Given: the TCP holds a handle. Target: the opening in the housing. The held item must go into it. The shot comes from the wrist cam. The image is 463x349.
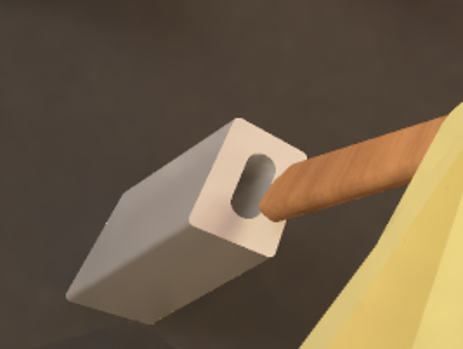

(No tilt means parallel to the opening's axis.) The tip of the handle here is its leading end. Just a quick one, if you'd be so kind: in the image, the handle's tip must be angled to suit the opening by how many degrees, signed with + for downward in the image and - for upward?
+12°
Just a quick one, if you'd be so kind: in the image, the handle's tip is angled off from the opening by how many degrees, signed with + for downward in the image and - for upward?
-12°
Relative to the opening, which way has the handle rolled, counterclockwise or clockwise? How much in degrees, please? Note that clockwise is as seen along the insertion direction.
9 degrees clockwise
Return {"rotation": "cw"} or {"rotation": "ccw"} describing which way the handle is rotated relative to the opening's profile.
{"rotation": "cw"}
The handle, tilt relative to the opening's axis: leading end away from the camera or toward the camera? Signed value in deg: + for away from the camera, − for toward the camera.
-1
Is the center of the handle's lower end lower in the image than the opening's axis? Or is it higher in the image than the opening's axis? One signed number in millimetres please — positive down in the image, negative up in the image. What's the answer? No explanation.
4
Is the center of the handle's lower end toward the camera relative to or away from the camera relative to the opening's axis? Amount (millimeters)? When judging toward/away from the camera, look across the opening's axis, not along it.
3 mm toward
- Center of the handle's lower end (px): [272, 196]
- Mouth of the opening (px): [254, 185]
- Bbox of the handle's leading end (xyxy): [258, 179, 284, 214]
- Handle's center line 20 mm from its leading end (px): [347, 173]
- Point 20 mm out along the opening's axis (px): [316, 146]
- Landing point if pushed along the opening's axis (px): [256, 205]
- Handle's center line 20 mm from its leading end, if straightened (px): [336, 157]
